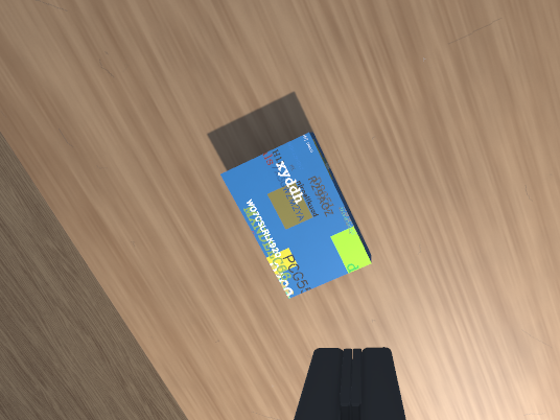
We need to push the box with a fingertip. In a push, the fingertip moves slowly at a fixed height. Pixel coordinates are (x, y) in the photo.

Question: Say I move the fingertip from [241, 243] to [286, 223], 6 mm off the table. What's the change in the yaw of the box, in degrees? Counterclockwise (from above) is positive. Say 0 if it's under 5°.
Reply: 0

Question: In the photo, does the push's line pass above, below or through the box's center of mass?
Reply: Through it

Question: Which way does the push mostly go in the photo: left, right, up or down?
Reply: right
